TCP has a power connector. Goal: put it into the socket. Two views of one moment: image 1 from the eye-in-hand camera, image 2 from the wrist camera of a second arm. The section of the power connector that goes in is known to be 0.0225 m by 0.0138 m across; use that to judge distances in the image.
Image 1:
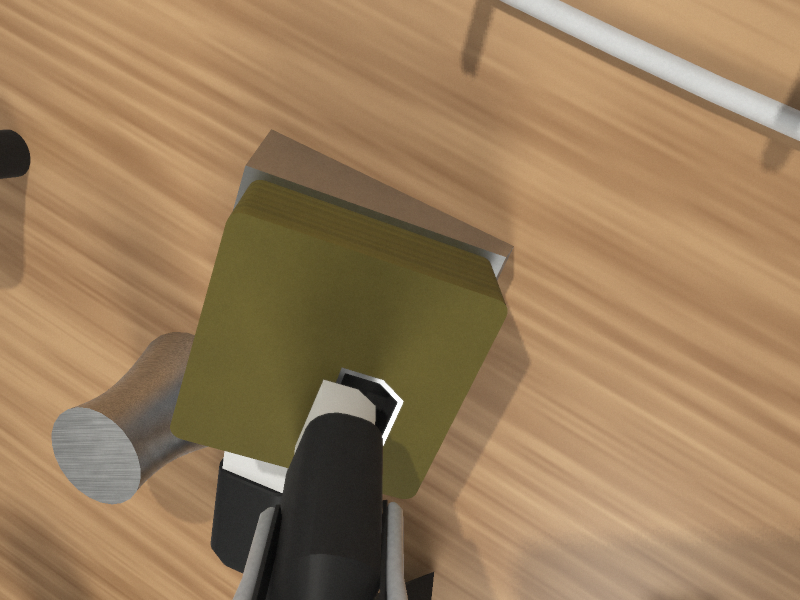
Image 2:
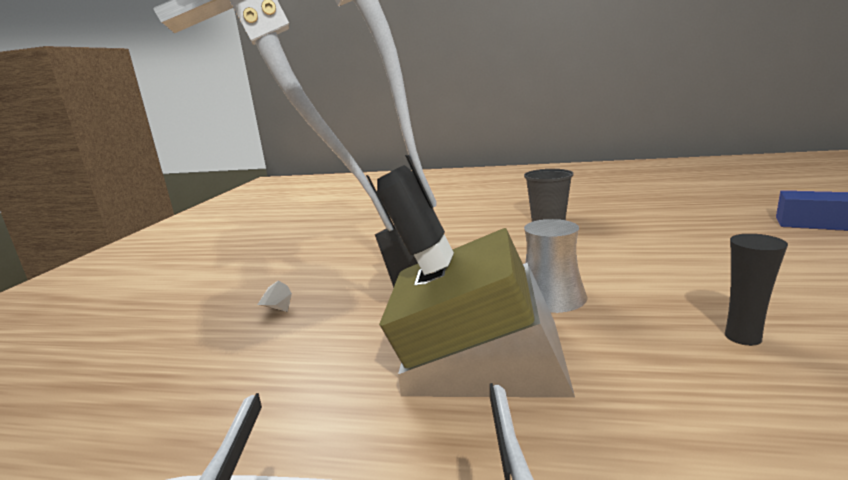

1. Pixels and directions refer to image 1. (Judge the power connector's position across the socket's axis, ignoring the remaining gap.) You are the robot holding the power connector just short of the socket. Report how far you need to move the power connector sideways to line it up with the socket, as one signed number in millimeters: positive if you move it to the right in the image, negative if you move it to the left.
+5.0 mm
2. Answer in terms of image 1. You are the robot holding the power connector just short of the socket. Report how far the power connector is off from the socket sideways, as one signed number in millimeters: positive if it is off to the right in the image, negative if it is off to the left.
-5.0 mm
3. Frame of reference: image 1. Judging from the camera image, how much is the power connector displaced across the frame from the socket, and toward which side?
5.0 mm toward the left
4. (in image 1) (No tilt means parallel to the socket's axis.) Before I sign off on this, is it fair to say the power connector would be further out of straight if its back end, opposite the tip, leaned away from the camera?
Yes
